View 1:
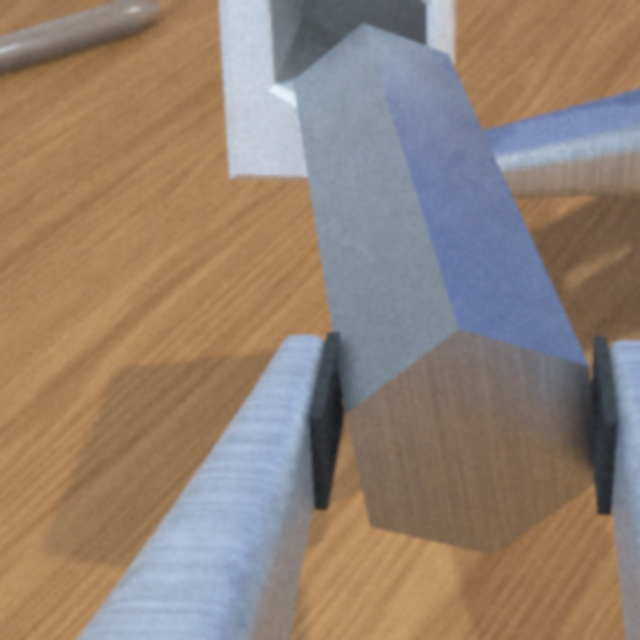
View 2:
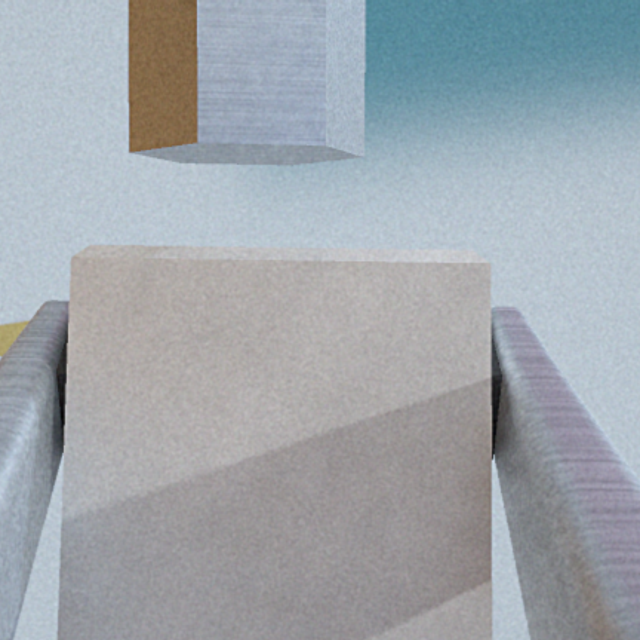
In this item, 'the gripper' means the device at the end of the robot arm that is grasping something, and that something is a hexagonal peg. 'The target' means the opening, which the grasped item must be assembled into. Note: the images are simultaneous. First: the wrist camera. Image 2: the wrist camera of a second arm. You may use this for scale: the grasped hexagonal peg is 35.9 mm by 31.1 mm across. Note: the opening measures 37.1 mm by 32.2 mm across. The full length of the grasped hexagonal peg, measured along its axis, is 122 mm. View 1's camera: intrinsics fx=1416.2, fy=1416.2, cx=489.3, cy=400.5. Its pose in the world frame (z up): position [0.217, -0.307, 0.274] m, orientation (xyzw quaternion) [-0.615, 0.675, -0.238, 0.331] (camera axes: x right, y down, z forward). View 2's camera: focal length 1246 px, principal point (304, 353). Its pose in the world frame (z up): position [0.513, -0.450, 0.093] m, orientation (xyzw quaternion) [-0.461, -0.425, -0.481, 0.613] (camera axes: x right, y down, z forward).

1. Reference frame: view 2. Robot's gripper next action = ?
Swing the hexagonal peg's tail end 10° away from the viewer, pivoting on its tip. Twist it 9° clockwise, as seen from its tail end. Move the hexagonal peg 7.6 mm to the right and 7.1 mm away from the viewer. Then guide it straight in.
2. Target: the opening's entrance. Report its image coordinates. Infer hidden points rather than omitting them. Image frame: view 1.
(348, 47)
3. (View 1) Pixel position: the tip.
(378, 110)
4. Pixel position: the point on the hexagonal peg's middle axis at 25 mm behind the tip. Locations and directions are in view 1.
(392, 158)
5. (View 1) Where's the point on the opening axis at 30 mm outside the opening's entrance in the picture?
(334, 95)
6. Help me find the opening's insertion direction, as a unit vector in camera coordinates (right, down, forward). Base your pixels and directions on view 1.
[0.01, -0.52, 0.86]
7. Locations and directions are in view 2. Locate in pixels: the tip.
(248, 155)
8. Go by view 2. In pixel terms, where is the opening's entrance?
(296, 271)
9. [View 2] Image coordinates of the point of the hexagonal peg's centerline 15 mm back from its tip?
(248, 54)
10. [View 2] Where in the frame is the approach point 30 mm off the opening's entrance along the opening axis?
(298, 84)
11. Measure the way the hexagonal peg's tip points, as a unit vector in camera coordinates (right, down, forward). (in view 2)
[0.00, 1.00, 0.06]
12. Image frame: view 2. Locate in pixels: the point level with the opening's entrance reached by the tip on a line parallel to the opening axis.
(246, 261)
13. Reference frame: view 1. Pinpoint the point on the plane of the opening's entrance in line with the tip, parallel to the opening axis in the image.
(384, 83)
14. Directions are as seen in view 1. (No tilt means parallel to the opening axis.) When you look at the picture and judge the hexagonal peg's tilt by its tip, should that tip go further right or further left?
The tip should go further right.
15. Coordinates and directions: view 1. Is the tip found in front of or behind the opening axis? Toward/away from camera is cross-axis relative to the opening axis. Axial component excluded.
behind
